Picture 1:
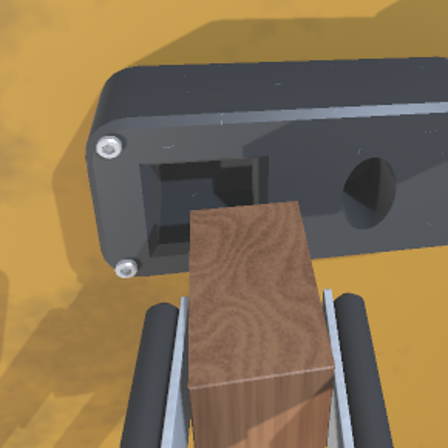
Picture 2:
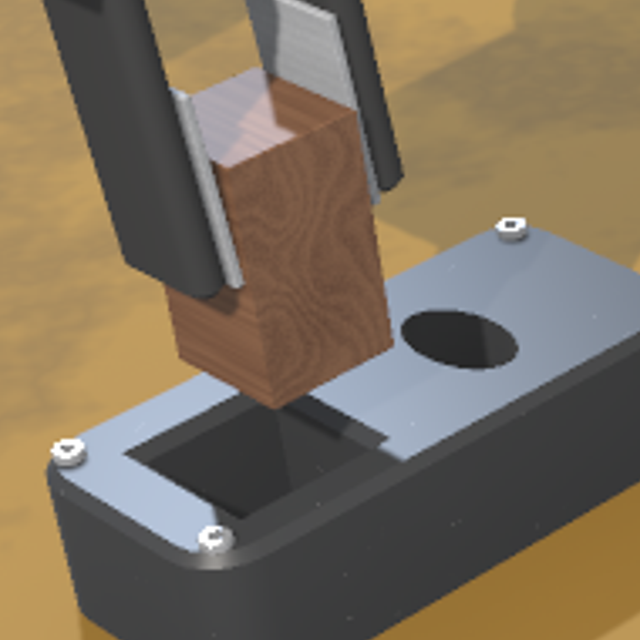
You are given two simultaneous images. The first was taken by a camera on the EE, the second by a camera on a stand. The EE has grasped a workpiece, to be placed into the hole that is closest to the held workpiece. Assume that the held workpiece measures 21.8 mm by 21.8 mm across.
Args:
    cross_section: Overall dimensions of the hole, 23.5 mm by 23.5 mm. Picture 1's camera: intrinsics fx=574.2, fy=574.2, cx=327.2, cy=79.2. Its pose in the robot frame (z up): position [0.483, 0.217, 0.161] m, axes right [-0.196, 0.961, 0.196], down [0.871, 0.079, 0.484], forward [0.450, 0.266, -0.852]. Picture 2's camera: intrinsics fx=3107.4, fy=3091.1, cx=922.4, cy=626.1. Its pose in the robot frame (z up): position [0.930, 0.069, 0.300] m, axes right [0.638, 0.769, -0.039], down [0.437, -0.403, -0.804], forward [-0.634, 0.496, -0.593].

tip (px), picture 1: (245, 244)
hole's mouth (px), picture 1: (207, 208)
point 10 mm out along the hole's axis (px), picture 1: (208, 239)
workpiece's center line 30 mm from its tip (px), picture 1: (258, 373)
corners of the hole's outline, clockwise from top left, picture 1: (149, 170), (259, 163), (258, 241), (157, 250)
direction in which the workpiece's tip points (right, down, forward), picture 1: [-0.20, -0.48, 0.85]
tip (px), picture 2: (287, 354)
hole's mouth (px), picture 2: (256, 445)
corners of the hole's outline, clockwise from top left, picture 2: (141, 451), (271, 385), (372, 439), (240, 510)
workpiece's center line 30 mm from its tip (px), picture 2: (252, 168)
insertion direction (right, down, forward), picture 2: [0.04, 0.80, 0.59]
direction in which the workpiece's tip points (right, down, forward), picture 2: [0.04, 0.80, 0.59]
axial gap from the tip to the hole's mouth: 11.9 mm
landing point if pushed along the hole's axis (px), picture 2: (300, 424)
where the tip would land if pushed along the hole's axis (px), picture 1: (241, 206)
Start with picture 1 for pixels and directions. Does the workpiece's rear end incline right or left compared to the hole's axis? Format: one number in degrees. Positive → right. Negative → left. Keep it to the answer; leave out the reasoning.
0
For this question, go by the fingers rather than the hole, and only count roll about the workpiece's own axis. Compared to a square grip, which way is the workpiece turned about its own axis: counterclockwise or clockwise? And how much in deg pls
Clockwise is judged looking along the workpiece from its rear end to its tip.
0°
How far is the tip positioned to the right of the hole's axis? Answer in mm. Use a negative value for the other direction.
7.7
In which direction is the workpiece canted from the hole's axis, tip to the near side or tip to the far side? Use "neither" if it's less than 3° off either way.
neither
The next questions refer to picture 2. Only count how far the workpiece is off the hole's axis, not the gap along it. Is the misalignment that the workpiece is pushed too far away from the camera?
Yes
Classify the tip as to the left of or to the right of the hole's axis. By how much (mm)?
right, 6.7 mm
